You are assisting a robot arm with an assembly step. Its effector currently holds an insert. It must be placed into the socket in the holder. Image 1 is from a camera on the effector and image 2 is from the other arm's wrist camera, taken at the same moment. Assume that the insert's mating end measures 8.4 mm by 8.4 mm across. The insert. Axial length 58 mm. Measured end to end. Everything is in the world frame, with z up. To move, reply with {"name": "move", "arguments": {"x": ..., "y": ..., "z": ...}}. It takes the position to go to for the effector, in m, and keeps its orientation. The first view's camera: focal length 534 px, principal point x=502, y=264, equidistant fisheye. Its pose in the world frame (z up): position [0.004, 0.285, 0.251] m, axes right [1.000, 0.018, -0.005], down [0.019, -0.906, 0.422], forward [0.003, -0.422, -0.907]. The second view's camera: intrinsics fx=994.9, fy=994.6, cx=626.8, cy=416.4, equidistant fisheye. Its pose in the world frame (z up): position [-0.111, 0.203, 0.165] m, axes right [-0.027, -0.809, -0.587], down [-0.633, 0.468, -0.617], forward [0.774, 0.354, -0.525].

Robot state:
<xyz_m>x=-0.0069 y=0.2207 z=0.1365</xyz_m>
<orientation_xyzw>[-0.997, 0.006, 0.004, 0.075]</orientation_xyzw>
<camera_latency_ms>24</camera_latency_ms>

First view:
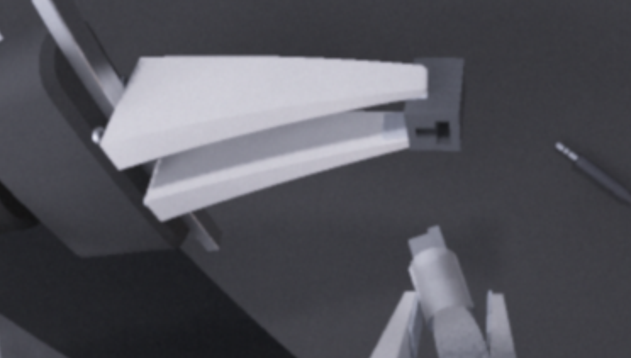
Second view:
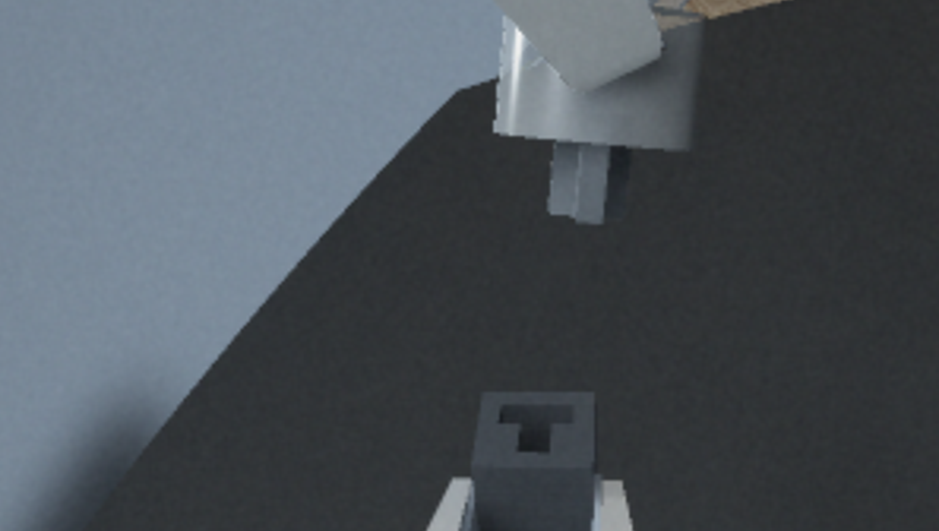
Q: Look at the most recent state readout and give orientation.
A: [-0.997, 0.006, 0.004, 0.075]

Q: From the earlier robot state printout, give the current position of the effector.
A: x=-0.0069 y=0.2207 z=0.1365
